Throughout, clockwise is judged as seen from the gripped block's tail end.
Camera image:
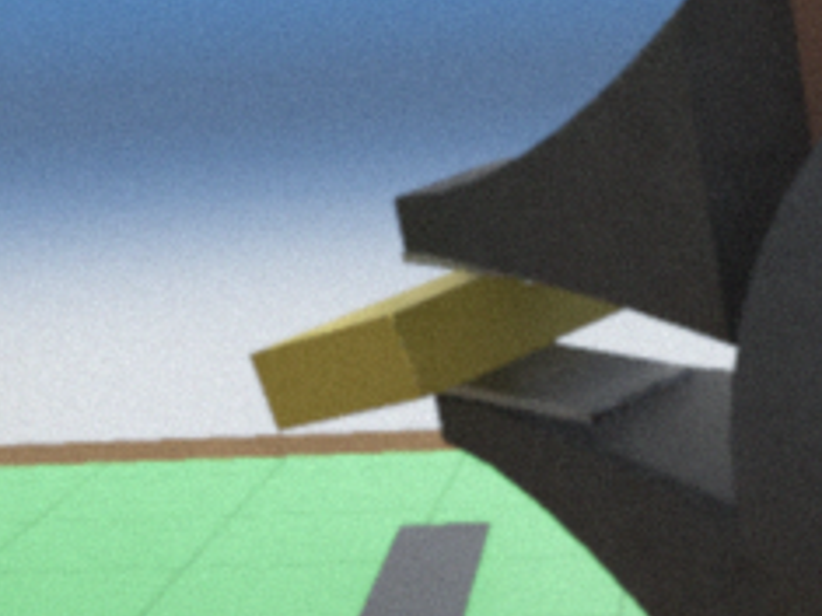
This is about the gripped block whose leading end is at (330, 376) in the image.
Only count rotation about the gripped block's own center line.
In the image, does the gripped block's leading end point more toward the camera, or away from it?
toward

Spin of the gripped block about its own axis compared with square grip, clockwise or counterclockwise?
clockwise

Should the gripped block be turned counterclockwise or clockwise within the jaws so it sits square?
counterclockwise
